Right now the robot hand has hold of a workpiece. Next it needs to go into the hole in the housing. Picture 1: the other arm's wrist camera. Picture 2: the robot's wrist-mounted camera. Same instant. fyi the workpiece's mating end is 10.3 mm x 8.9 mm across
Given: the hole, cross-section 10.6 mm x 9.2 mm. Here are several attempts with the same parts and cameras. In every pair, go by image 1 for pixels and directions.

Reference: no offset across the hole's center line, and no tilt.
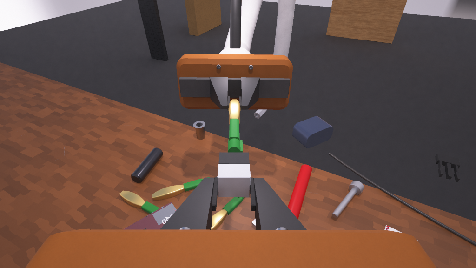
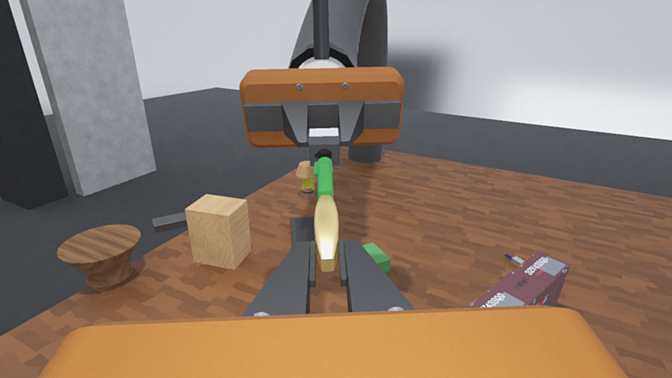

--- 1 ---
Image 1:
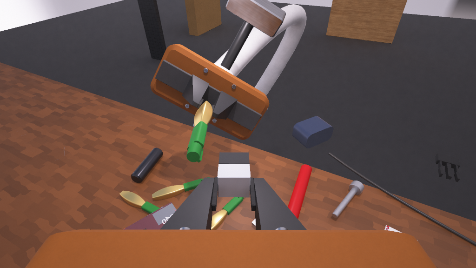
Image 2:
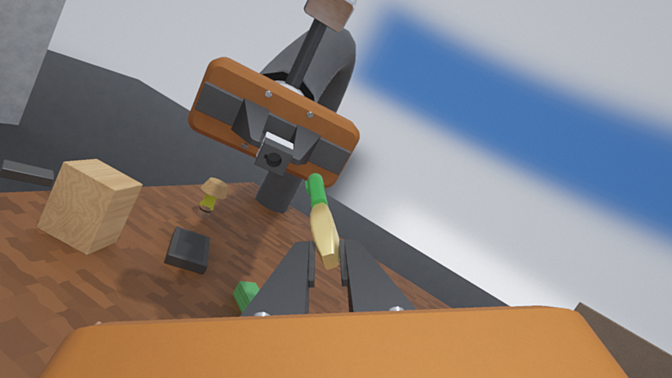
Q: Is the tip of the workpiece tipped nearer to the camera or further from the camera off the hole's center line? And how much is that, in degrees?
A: 0 degrees

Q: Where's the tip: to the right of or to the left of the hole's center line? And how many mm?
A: 26.4 mm left
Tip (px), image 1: x=193, y=156
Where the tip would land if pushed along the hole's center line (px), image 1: x=192, y=160
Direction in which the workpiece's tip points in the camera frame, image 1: [0.01, 0.51, -0.86]

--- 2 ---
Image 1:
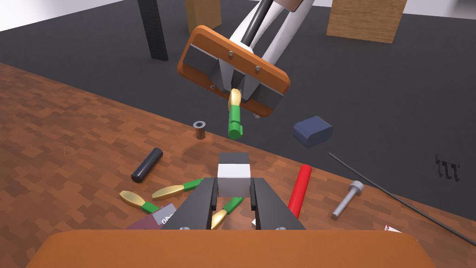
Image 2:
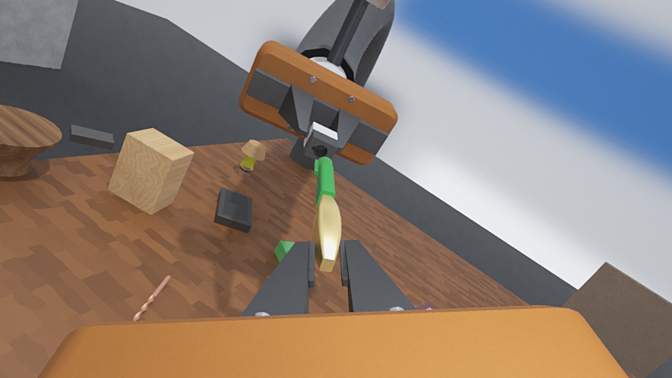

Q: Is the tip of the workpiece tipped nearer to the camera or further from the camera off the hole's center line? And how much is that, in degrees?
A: 0 degrees

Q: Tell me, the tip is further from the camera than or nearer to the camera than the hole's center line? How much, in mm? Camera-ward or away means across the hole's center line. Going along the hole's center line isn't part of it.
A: 5.1 mm nearer
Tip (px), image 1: x=234, y=134
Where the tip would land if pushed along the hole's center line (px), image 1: x=234, y=155
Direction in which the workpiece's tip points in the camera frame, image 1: [0.01, 0.51, -0.86]

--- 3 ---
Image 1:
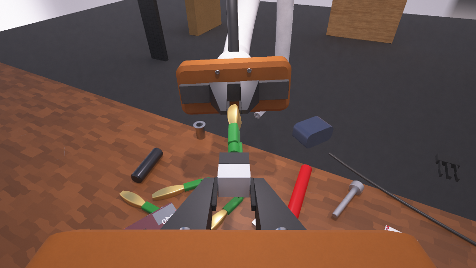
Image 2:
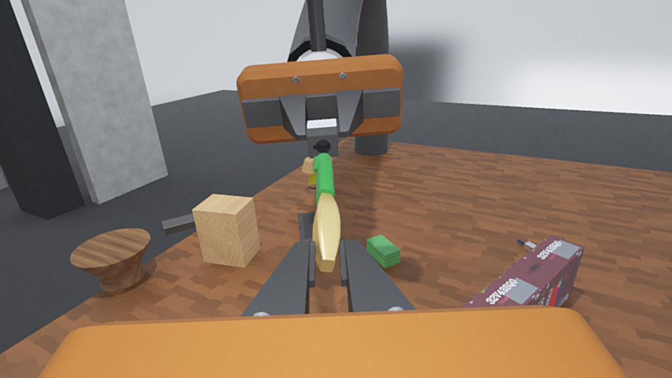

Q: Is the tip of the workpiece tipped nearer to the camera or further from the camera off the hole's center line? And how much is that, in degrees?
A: 2 degrees nearer

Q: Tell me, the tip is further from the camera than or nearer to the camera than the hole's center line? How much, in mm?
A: 3.1 mm further

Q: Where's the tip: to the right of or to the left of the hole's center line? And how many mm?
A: 0.1 mm left
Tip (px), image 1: x=234, y=155
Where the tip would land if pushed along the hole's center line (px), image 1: x=234, y=165
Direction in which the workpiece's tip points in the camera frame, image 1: [0.01, 0.48, -0.87]

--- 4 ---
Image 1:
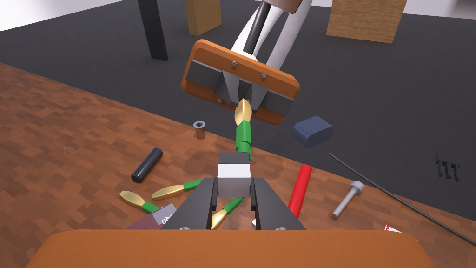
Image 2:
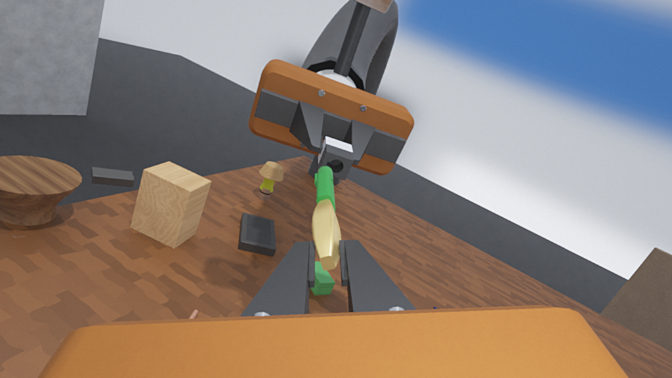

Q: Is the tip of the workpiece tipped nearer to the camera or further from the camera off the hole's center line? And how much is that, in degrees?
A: 2 degrees further

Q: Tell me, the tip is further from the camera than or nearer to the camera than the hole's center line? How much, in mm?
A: 2.5 mm further

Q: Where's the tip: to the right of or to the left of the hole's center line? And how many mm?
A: 6.4 mm right
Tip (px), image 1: x=243, y=156
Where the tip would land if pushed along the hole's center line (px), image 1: x=244, y=164
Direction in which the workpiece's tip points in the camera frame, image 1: [-0.01, 0.55, -0.84]

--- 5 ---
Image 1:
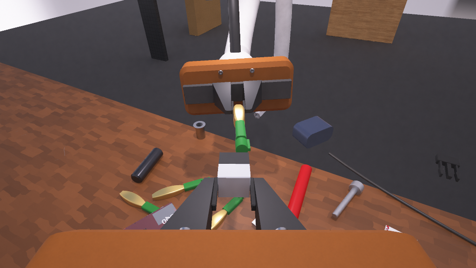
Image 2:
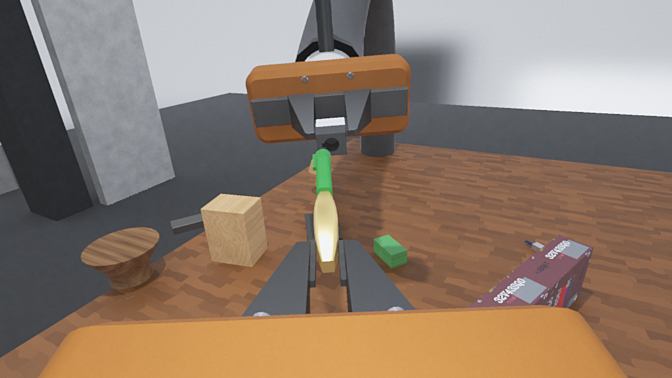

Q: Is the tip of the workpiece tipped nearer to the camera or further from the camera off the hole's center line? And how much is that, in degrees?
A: 4 degrees nearer

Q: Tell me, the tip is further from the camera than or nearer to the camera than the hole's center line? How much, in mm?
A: 0.2 mm further

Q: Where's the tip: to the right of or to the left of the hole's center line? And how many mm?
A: 5.3 mm right
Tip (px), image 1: x=241, y=150
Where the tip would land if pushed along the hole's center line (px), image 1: x=242, y=161
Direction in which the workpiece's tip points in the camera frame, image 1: [0.03, 0.44, -0.90]
